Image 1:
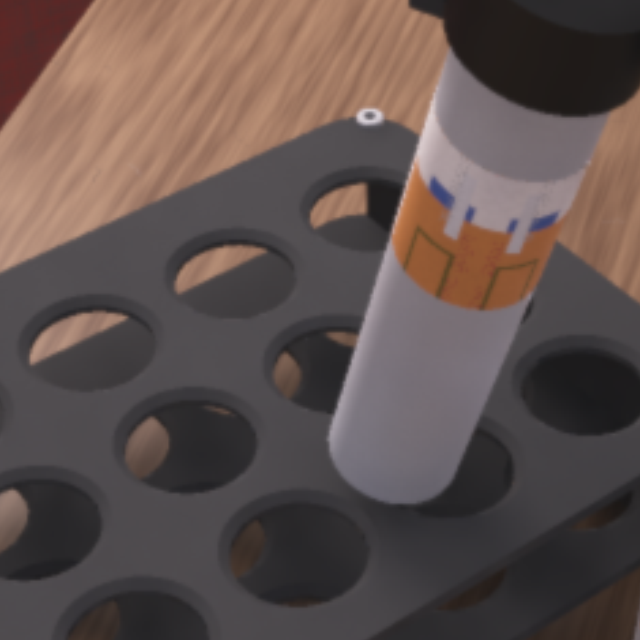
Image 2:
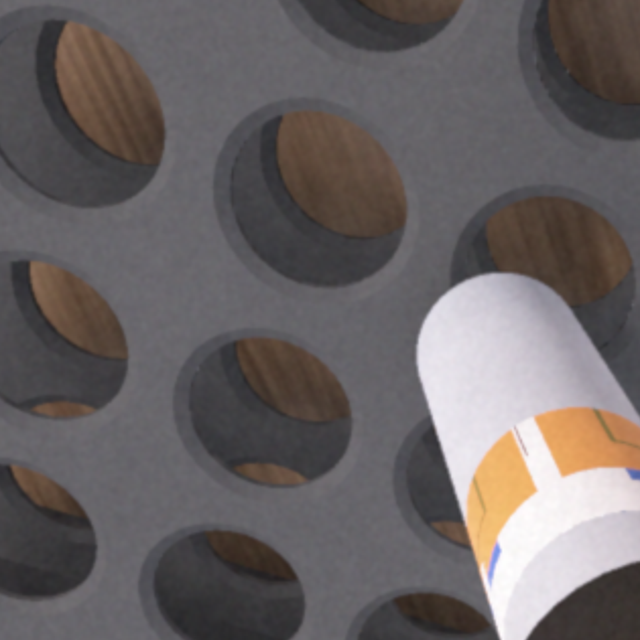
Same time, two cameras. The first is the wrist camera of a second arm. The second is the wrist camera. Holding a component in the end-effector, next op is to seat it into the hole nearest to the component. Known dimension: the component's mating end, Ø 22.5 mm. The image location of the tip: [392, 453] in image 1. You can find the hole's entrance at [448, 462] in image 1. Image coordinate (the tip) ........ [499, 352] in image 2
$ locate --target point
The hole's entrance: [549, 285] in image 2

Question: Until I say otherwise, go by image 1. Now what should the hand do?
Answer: Swing the component's tail end 13° left and 8° farther from the camera, pivoting on its tip. Move the component 9.7 mm right and 3.2 mm farther from the camera. Then guide it straight in.
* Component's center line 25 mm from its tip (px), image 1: [427, 358]
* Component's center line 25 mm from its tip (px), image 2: [531, 421]
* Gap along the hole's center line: 5.2 mm
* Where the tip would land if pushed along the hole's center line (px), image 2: [503, 339]
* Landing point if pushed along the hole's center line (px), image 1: [392, 474]

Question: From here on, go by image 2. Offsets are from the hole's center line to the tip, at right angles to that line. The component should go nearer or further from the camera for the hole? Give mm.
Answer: Nearer, 9.3 mm.
